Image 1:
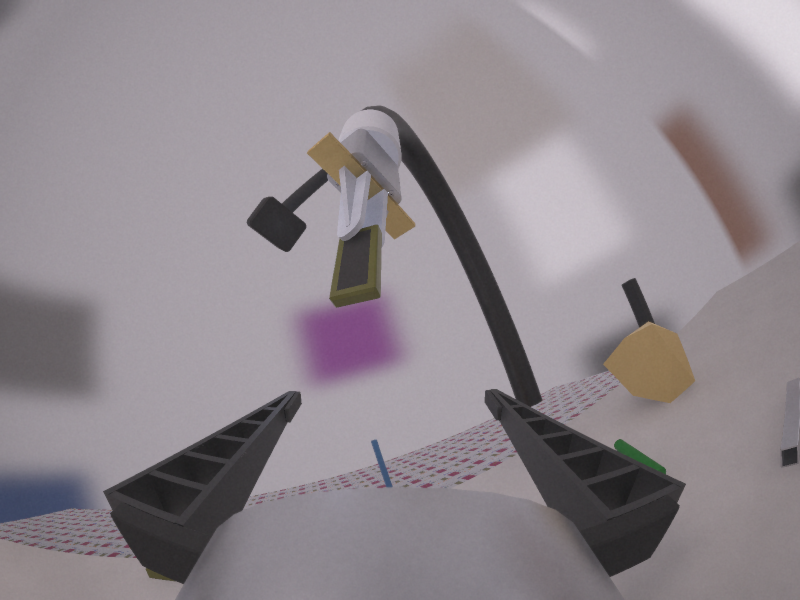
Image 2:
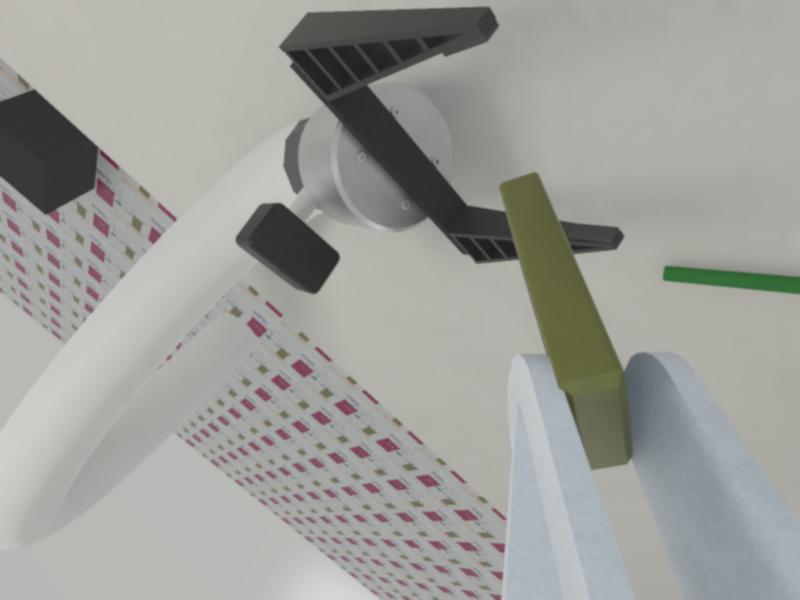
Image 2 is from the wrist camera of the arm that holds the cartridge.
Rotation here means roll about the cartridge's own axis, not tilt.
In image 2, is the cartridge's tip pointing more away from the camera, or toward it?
Away

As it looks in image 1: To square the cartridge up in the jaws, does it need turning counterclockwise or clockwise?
Counterclockwise
